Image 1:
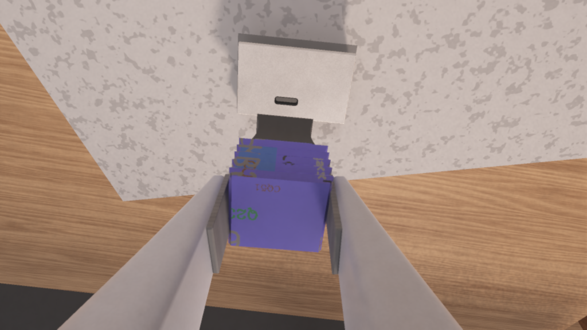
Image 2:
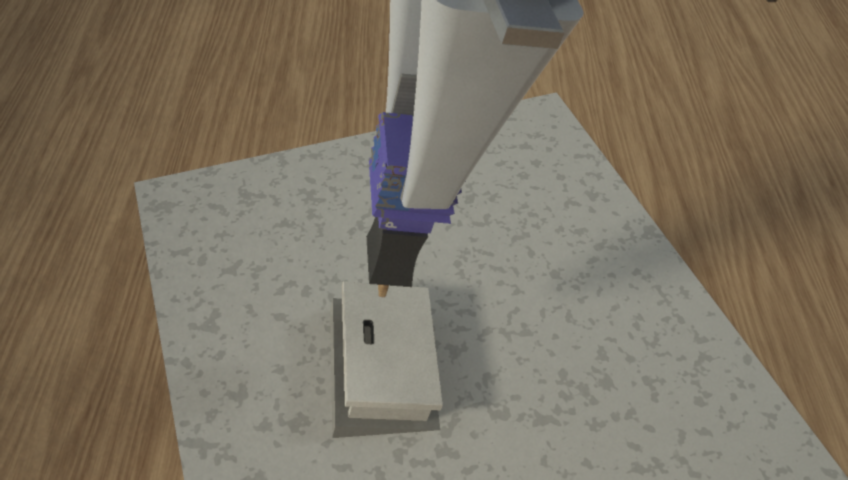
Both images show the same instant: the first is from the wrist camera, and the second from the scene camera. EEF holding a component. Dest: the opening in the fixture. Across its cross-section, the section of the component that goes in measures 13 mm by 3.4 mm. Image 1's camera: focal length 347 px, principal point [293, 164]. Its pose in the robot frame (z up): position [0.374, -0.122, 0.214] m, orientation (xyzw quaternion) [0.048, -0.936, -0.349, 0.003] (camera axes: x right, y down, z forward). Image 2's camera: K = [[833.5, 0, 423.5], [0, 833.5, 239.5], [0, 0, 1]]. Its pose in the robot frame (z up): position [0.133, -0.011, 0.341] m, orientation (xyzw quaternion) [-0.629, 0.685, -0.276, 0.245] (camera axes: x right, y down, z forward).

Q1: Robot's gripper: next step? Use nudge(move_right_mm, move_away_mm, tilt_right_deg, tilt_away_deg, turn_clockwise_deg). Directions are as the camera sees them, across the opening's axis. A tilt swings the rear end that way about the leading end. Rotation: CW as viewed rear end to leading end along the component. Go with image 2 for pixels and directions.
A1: nudge(0.0, 0.0, 0, 0, 0)
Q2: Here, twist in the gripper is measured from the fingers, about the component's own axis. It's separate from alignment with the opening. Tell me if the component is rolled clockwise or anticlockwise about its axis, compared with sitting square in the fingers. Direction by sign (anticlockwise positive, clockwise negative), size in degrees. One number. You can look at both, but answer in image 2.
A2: -5.4
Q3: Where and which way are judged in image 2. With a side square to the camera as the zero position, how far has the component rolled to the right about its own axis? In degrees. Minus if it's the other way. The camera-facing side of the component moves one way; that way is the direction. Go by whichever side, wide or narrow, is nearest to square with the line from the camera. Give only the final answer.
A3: 15.2
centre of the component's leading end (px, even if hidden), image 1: [284, 121]
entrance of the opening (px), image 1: [286, 101]
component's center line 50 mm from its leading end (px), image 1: [281, 165]
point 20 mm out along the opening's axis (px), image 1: [285, 112]
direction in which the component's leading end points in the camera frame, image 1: [0.00, -0.48, 0.88]
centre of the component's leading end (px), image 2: [381, 286]
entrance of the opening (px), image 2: [368, 331]
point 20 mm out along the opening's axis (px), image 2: [376, 305]
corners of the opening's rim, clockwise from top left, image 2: [364, 320], [371, 320], [373, 343], [365, 343]
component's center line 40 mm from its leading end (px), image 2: [399, 224]
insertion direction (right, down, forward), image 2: [-0.22, 0.68, 0.70]
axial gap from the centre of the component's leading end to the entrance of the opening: 33 mm
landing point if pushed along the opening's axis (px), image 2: [368, 331]
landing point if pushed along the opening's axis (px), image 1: [286, 101]
